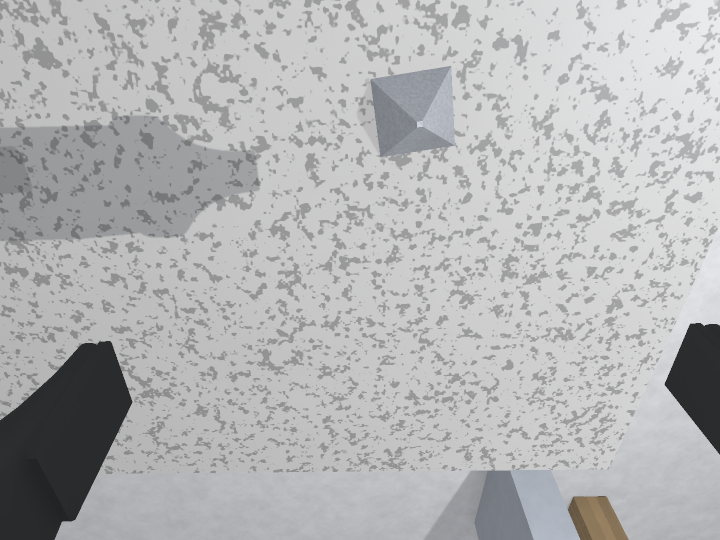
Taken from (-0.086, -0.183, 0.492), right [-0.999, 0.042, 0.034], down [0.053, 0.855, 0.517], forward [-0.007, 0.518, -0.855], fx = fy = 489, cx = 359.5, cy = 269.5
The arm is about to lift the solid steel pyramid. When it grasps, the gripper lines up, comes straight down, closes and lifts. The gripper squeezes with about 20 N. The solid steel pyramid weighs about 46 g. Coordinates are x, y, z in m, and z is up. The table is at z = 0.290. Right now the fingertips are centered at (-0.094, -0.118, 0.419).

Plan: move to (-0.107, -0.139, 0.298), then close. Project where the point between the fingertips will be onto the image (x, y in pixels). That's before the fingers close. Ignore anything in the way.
(400, 106)

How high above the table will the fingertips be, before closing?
0.008 m

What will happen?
It slips out of the fingers as they lift.

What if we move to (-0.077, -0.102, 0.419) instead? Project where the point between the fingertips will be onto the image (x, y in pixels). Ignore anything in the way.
(320, 423)

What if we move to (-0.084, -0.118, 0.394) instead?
(348, 292)
